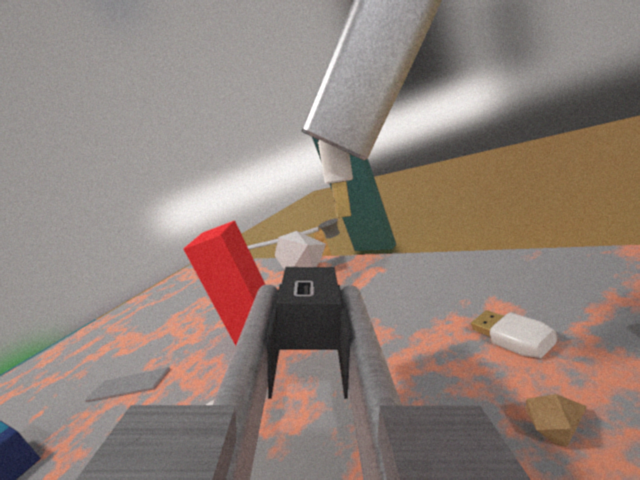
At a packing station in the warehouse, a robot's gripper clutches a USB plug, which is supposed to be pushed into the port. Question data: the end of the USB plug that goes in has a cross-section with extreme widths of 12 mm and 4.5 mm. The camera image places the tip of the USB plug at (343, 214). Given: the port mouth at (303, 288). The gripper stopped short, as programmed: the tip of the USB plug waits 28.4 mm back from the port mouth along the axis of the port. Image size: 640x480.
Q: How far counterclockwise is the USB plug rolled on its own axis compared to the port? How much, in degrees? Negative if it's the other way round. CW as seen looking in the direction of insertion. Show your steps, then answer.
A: Across its tip, its midline runs from (336, 215) to (349, 213)
Matched to the port, that would run from (336, 215) to (349, 213)
So it's rolled about 0°
Final answer: 0

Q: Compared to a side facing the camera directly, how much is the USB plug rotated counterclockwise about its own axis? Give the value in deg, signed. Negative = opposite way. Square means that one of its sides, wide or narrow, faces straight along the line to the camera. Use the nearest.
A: 4

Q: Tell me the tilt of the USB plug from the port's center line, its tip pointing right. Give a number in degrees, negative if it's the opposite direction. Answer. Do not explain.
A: 10

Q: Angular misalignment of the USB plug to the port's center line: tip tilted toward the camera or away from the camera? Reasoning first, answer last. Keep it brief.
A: If it were straight, the USB plug would be seen about 80° from end-on
It's seen about 83° from end-on
Its tail end leans 83 - 80 = 3° away from the camera, so its tip points toward the camera
Final answer: Toward

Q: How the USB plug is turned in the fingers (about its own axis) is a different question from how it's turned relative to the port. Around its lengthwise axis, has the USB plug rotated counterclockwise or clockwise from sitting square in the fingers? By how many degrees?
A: Counterclockwise, 1°

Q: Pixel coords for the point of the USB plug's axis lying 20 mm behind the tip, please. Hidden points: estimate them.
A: (334, 158)

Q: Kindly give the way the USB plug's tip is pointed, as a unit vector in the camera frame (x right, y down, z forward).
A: [0.16, 0.97, 0.18]

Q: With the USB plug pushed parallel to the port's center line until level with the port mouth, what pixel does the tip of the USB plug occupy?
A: (340, 288)

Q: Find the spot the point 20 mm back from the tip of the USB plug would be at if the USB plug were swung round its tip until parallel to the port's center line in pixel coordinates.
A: (345, 157)

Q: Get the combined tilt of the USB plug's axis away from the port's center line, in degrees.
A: 11°
